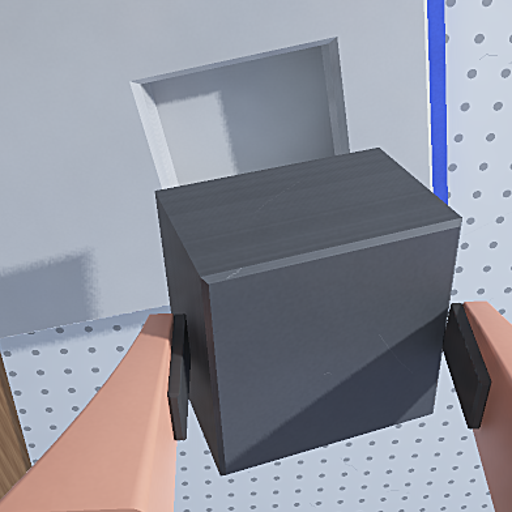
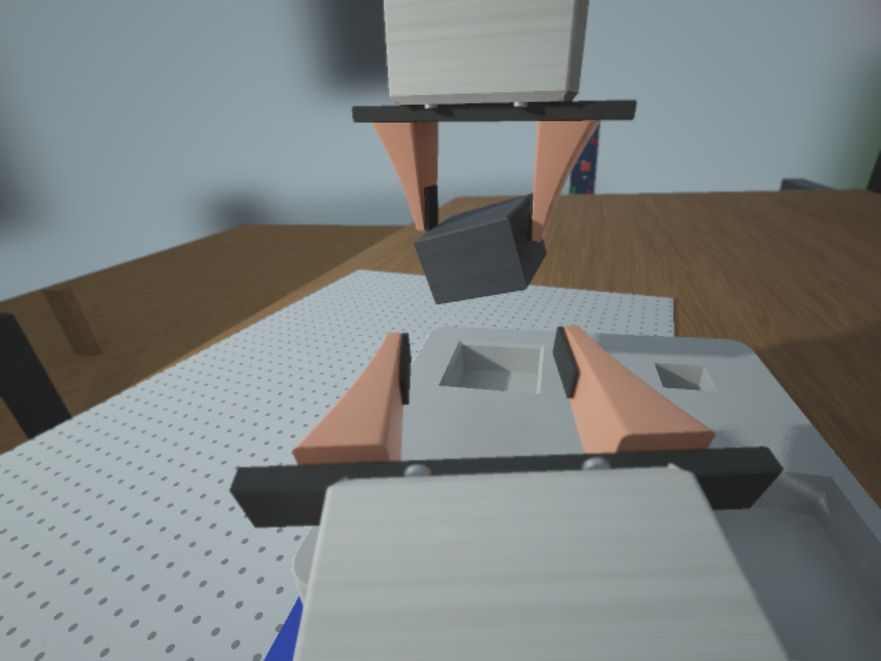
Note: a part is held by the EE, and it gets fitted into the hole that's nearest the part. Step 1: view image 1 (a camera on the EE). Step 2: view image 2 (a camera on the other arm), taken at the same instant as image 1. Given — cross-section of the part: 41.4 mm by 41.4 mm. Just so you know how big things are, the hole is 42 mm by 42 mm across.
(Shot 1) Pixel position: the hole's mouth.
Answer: (251,153)
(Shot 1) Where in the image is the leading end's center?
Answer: (272,265)
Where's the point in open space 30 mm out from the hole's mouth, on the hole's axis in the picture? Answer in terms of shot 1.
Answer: (263,222)
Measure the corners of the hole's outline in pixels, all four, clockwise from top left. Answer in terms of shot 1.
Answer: (139,87), (329,46), (349,210), (186,243)
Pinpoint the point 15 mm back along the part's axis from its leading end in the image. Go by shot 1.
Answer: (302,309)
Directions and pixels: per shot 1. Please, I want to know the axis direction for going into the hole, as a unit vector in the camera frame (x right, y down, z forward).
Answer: [-0.08, -0.63, 0.77]
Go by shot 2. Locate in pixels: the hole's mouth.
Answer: (494,363)
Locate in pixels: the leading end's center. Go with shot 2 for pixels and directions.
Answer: (493,279)
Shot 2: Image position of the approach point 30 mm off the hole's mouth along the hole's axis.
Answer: (493,307)
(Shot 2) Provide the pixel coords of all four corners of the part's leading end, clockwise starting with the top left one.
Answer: (468,271), (545,256), (525,289), (438,304)
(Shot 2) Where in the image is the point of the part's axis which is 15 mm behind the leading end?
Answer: (484,248)
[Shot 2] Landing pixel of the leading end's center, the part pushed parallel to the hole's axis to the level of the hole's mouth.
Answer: (495,362)
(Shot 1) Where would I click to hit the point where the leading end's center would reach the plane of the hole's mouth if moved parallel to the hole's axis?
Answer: (253,158)
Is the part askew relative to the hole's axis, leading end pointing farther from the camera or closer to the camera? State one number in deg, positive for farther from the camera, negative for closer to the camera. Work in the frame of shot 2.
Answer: -2
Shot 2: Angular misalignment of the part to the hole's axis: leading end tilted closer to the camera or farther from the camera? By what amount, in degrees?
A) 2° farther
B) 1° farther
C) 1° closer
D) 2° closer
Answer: D
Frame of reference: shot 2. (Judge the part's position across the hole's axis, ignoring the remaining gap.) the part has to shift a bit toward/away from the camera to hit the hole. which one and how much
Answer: toward, 1.4 mm
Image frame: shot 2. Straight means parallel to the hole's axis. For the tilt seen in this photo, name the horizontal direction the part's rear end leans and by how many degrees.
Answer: Left, 15°
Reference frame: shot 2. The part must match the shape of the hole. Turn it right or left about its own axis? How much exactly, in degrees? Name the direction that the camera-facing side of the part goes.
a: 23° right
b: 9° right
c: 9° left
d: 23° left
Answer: b
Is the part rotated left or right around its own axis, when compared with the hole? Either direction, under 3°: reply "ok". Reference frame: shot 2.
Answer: Left
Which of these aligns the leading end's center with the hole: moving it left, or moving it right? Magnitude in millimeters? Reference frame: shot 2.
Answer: 0.1 mm left
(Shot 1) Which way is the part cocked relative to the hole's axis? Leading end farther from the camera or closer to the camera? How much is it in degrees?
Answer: 1° farther
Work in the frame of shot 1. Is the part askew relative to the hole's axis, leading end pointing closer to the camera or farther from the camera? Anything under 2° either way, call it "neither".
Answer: neither
